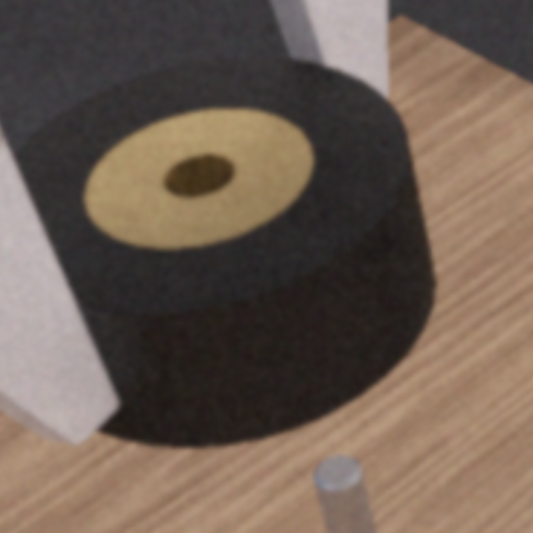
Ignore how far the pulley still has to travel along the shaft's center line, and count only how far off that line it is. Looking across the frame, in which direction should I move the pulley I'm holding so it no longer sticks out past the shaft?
To the right.

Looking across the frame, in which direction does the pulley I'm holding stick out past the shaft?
To the left.

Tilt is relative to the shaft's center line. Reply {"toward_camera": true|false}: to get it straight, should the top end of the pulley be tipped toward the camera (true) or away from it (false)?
{"toward_camera": true}
